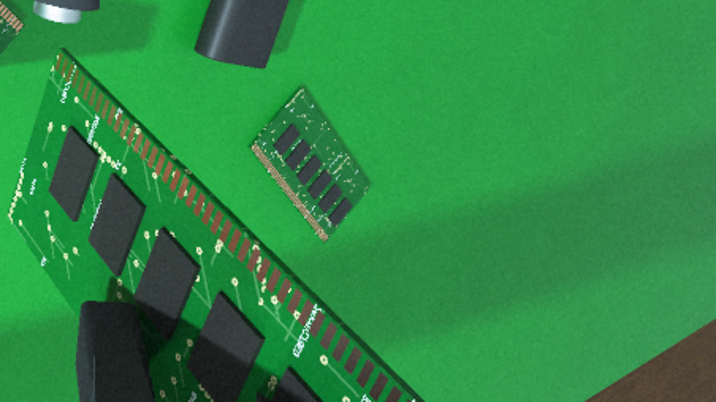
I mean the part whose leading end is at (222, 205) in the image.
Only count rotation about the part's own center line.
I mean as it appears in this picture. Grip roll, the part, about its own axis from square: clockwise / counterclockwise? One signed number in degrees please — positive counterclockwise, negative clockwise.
27

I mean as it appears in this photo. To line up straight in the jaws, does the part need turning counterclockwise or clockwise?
Clockwise

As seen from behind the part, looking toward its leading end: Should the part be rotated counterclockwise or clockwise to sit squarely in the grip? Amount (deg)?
Counterclockwise, 27°

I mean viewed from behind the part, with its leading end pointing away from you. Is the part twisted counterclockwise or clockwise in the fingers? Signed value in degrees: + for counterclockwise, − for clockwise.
-27
